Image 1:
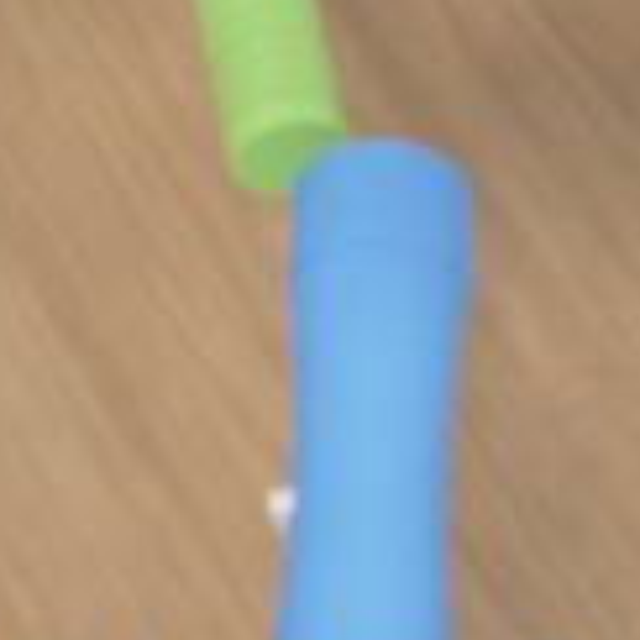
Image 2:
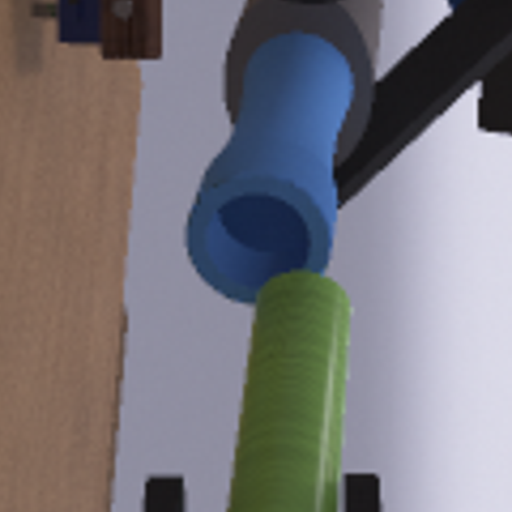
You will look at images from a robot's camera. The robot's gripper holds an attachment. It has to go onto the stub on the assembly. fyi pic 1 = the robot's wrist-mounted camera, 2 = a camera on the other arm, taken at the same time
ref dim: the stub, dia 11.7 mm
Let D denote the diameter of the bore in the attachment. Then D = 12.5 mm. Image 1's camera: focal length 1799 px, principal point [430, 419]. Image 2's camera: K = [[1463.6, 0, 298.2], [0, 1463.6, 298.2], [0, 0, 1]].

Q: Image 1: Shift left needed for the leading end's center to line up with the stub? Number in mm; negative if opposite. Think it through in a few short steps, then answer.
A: Leading end at [381, 192], stub at [291, 158]
Gap along the axis ≈ 2.2 mm
Pushed straight on, it lands at [376, 174]
Its miss has a component of 78.3 px right
Scale that way ≈ 10.15 px/mm
Offset = 78.3 / 10.15 = 7.7 mm
=> +7.7
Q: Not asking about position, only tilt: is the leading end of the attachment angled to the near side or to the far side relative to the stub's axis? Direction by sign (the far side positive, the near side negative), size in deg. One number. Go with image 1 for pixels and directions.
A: +2
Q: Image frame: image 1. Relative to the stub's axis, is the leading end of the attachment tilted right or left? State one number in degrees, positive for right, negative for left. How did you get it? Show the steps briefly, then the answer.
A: Leading end at [381, 192]
30 mm back along its center line: [369, 462]
If it were straight, that would be at [450, 456]
The difference has a component of 79.8 px left
At about 10.87 px/mm, that's 79.8 / 10.87 = 7.3 mm
Its back end leans asin(7.3 / 30) = 14° that way, so its leading end points right
=> +14
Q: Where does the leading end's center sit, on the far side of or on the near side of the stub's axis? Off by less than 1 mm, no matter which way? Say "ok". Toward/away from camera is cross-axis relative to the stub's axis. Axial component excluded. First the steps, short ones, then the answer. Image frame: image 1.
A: Image 1: leading end at [381, 192], stub at [291, 158]
Image 2: leading end at [258, 241], stub at [303, 307]
Let g be the gap along the axis, d the offset away from image 1's camera, and s the offset to the right in image 1
s ≈ 7.7 mm
In image 1 it looks 5.2 mm out along the axis: 0.82 g + 0.58 d - 0.02 s = 5.2
In image 2 it looks -6.1 mm across the axis (right is positive): -1.0 d + 0.01 s = -6.1
Solving: g = 2.2 mm, d = 6.2 mm
=> Far side
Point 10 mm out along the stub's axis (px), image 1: [312, 243]
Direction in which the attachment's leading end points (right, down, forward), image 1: [0.02, -0.88, 0.47]
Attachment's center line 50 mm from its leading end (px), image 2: [294, 98]
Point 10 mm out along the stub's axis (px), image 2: [308, 254]
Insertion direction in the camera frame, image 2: [-0.07, 0.67, -0.74]
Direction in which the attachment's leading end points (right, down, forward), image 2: [-0.09, 0.46, -0.88]
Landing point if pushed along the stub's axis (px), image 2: [256, 253]
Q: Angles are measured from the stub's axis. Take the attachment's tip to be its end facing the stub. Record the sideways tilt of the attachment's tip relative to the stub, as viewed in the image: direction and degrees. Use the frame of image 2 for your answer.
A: Left, 2°
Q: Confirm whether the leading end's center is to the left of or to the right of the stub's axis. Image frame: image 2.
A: Left
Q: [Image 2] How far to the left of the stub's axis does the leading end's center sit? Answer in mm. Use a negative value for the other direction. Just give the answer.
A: +6.3
